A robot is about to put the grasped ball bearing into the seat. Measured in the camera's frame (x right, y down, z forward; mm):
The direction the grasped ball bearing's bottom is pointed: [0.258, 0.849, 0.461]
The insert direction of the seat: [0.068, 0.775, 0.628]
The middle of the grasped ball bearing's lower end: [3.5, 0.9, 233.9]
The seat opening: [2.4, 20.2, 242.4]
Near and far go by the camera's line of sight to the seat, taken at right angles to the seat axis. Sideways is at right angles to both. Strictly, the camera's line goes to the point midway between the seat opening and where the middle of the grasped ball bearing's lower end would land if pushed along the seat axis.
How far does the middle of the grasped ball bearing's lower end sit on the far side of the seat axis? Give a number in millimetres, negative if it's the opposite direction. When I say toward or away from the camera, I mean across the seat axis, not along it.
5.5
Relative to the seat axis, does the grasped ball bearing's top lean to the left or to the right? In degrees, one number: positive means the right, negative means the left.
-10.7
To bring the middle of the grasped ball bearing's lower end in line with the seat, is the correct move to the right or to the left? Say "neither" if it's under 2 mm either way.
Left
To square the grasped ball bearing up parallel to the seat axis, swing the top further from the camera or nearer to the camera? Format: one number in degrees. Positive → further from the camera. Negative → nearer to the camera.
-10.8
